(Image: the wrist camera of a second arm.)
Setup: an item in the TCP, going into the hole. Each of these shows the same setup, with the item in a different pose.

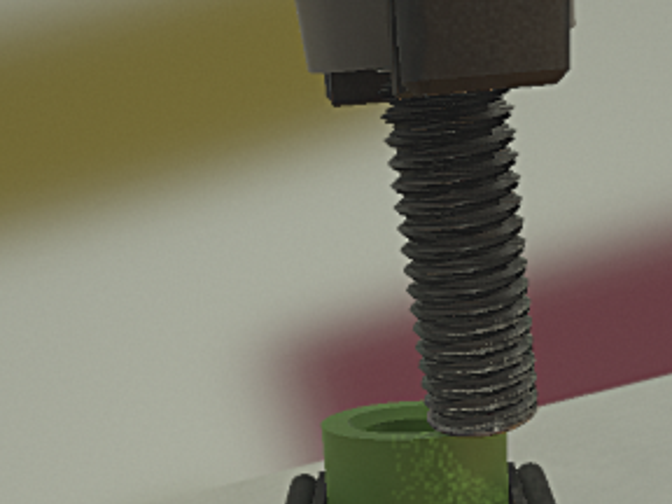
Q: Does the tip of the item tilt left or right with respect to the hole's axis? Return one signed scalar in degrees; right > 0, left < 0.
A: 5
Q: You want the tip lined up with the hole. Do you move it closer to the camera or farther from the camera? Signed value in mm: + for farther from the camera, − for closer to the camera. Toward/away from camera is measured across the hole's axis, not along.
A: 6.5
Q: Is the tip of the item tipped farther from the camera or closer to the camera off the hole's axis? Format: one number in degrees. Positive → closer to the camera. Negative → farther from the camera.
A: -12
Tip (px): [482, 414]
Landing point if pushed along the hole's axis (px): [483, 427]

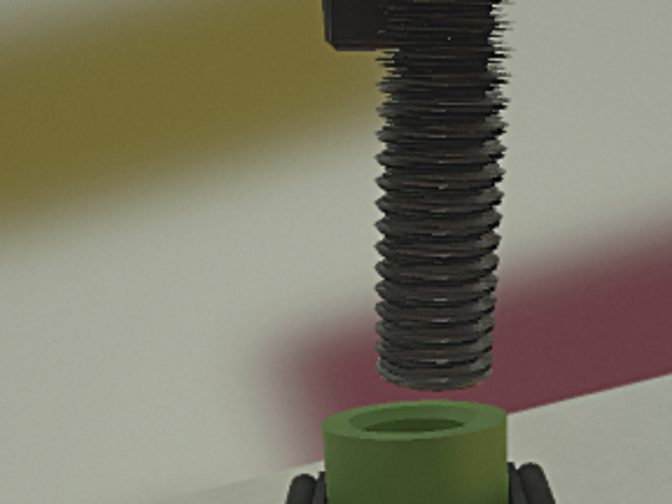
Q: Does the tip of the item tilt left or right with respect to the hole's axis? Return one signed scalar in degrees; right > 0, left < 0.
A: -4
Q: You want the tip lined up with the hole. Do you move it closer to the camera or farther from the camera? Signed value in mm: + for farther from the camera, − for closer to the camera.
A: 8.8
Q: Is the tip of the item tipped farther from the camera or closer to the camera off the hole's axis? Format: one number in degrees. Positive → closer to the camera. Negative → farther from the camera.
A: -11
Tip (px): [433, 371]
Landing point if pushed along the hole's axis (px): [435, 434]
